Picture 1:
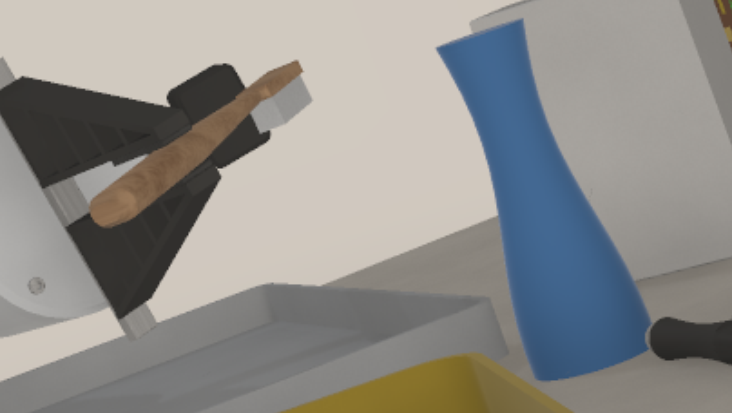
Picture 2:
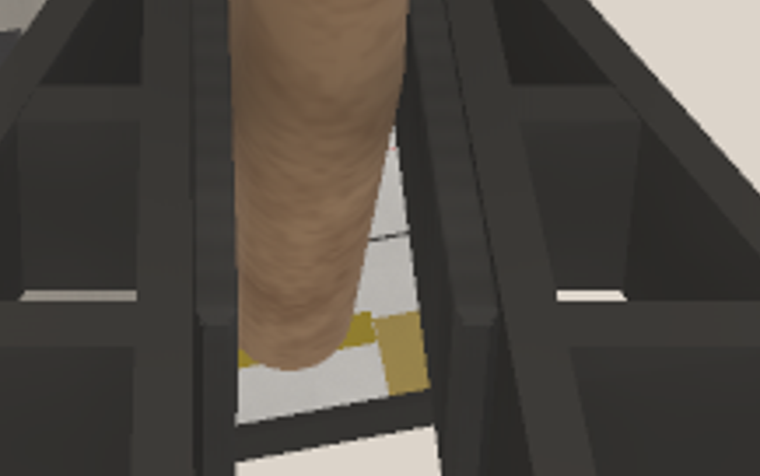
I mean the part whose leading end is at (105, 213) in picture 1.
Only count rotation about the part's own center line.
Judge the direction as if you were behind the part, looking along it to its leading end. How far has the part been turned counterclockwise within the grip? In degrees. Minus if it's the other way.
5
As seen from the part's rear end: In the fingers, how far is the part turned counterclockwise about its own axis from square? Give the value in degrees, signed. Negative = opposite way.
5
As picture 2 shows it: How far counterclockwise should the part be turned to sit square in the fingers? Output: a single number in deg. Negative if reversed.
-5
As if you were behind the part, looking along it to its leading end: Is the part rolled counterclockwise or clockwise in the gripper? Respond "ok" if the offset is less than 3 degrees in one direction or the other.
Counterclockwise
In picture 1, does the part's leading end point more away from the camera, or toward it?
Toward
